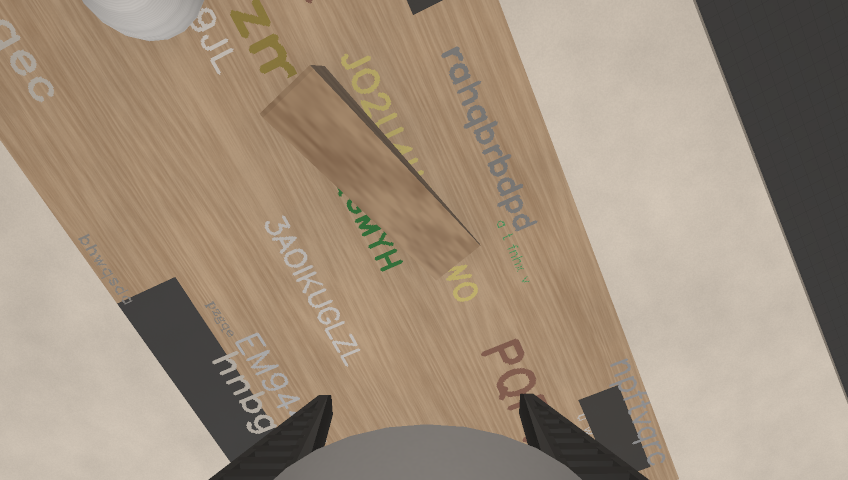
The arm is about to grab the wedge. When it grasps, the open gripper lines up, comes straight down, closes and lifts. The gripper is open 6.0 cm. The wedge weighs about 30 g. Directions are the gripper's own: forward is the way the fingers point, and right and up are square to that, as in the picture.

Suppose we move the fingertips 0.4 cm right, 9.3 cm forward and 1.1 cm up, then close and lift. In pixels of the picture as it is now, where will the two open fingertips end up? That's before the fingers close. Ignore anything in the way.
(371, 267) and (493, 266)

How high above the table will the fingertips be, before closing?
0.3 cm

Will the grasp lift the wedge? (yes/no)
no

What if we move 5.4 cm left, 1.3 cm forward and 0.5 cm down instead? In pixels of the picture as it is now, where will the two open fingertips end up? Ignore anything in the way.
(185, 395) and (357, 394)

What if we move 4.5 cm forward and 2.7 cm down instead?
(354, 393) and (496, 392)

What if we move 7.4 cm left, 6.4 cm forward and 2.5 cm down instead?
(197, 365) and (329, 364)

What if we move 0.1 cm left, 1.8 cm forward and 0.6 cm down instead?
(339, 388) and (506, 387)

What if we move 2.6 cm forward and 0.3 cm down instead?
(344, 367) and (506, 366)

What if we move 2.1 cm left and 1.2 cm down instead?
(270, 436) and (452, 434)

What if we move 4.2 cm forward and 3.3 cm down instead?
(354, 408) and (497, 407)

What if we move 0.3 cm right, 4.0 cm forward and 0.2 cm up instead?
(355, 337) and (507, 336)
